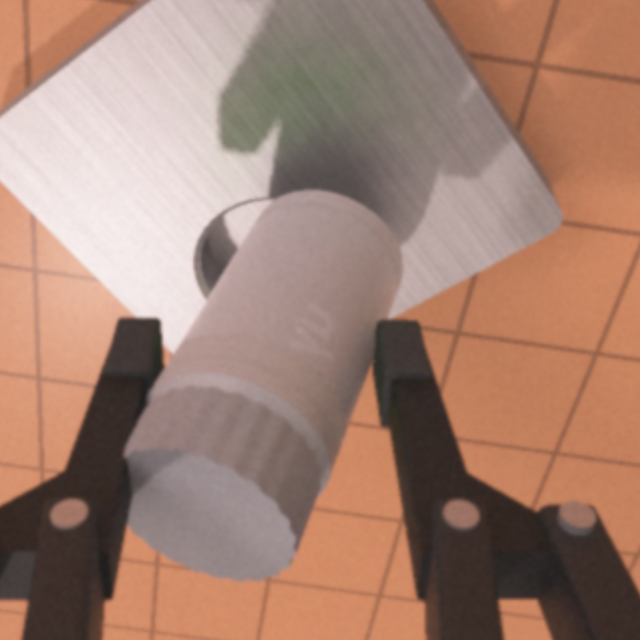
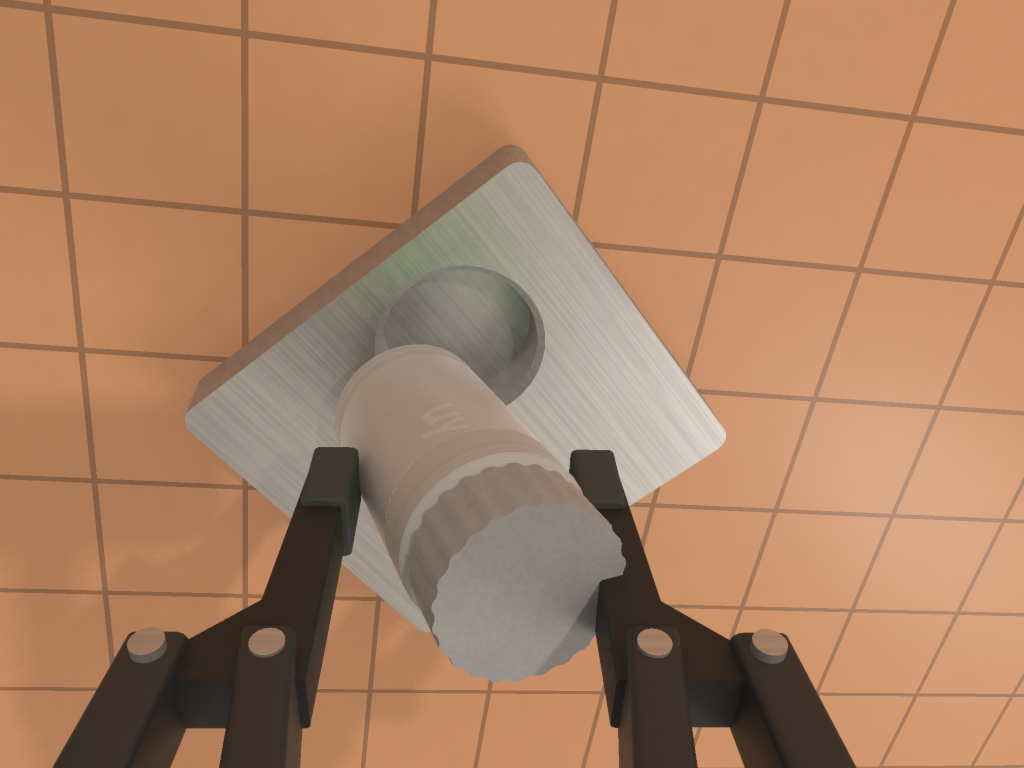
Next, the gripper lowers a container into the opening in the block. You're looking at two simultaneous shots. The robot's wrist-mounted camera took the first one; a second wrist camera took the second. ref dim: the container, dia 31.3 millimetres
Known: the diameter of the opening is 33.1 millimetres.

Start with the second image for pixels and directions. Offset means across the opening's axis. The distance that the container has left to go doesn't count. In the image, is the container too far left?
Yes
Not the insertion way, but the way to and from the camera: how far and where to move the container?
10.0 mm closer to the camera
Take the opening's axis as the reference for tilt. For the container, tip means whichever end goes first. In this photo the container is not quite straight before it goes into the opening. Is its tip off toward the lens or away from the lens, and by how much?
Away from the lens, 4.9°
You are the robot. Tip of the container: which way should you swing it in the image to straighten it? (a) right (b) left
a
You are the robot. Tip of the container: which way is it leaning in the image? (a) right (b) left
b
